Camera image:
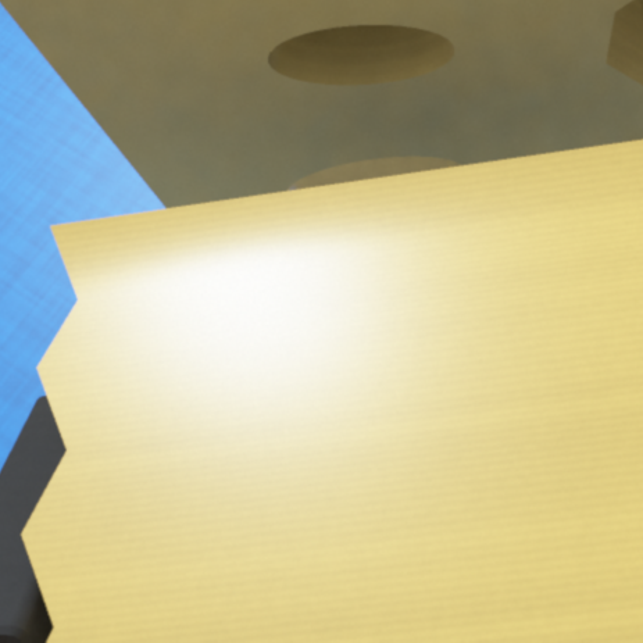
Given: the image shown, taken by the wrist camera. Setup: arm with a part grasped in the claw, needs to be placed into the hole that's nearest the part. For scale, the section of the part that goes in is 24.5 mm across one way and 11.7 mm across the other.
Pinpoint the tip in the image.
[375, 183]
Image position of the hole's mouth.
[360, 56]
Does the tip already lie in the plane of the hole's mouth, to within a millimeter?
No
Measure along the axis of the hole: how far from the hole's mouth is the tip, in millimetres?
19.5 mm
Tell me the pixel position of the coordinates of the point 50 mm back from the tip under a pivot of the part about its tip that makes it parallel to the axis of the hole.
[371, 592]
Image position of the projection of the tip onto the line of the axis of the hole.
[358, 183]
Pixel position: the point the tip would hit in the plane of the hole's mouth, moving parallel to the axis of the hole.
[376, 57]
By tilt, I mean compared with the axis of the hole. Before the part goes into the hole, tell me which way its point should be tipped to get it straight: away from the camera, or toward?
Toward
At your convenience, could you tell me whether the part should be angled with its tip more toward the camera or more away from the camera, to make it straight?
Toward
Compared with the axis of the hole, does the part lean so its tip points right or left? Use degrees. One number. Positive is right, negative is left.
-5
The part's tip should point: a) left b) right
b
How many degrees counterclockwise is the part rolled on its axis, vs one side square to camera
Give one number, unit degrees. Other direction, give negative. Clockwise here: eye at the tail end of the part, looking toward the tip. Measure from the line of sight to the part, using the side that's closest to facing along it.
6
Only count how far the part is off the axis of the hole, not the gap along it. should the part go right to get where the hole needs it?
no
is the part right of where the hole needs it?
yes
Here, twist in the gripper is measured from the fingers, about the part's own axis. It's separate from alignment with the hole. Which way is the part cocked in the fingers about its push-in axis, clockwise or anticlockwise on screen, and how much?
anticlockwise, 7°
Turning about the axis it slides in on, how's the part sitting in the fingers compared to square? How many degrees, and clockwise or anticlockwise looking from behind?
7 degrees anticlockwise
